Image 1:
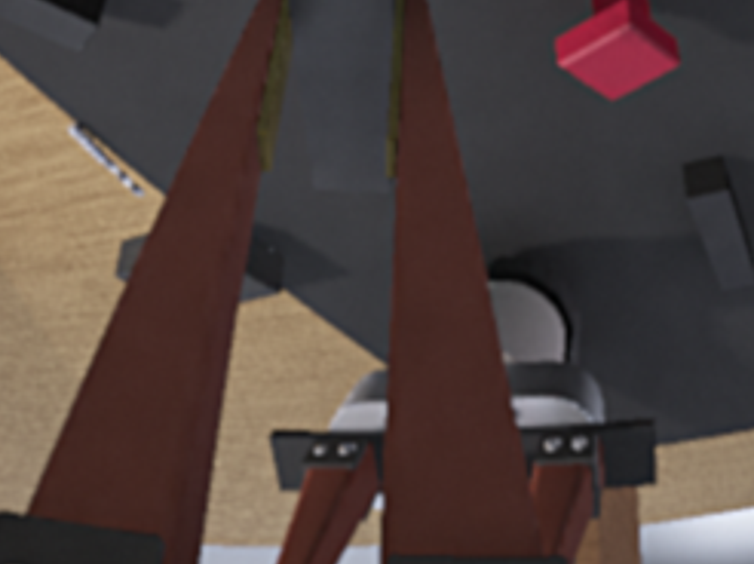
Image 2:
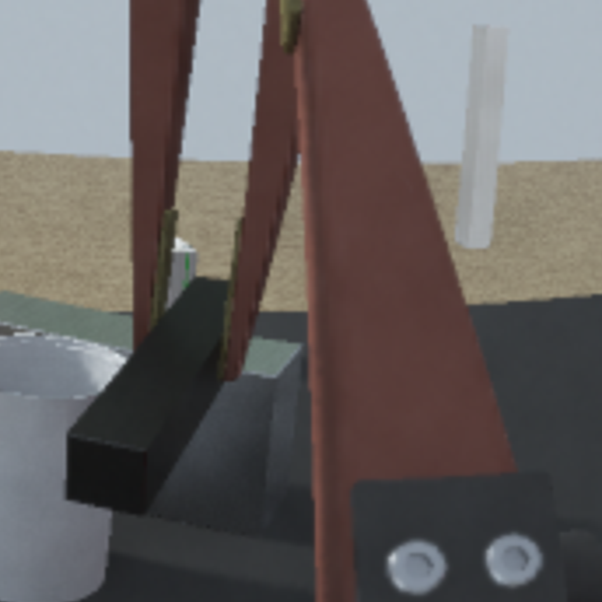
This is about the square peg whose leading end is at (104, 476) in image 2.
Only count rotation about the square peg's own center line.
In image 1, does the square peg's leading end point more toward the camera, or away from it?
Away
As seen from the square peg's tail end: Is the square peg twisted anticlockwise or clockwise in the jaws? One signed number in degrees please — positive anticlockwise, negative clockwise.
0
